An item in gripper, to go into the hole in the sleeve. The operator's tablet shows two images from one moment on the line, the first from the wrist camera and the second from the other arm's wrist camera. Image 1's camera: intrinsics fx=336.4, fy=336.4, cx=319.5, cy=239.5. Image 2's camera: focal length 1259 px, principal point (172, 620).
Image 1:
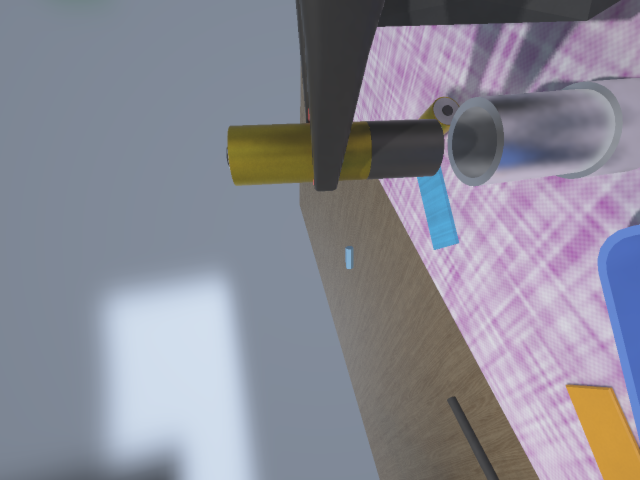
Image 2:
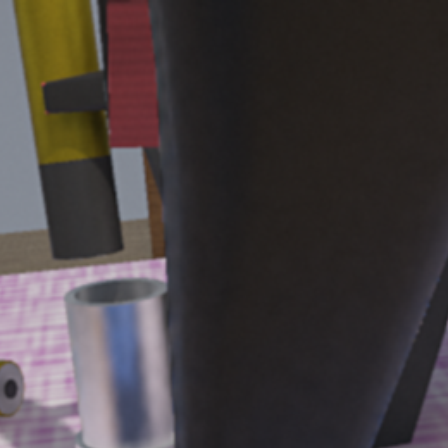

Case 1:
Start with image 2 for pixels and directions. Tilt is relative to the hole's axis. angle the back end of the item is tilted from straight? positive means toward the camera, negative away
-8°

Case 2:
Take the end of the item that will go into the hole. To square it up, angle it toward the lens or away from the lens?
Away from the lens

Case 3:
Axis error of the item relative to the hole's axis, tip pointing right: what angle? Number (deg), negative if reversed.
1
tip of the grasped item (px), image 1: (432, 148)

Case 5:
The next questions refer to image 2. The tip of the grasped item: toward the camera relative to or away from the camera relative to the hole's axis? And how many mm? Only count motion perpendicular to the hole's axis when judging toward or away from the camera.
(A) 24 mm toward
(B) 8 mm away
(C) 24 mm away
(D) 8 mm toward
B

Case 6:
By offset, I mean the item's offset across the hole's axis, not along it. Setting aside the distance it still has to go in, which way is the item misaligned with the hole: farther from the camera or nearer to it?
Farther
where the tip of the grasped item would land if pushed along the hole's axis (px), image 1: (453, 145)

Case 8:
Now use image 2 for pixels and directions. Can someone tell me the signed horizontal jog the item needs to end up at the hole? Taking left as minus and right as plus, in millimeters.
+6 mm

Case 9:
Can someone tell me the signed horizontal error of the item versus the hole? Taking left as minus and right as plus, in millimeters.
-6 mm
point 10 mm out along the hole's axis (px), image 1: (443, 146)
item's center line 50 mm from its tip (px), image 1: (280, 154)
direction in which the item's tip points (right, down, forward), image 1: [0.99, -0.06, 0.09]
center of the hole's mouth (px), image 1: (472, 143)
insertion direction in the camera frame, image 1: [0.97, -0.15, 0.19]
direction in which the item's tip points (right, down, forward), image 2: [0.12, 0.92, 0.37]
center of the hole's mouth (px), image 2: (116, 291)
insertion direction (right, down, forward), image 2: [0.09, 0.87, 0.49]
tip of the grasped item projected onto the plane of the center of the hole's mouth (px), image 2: (92, 286)
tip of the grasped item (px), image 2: (88, 255)
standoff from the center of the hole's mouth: 8 mm
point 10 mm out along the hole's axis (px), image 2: (111, 250)

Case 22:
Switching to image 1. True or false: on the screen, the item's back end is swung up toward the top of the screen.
True

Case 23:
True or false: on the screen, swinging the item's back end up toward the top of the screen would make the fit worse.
True
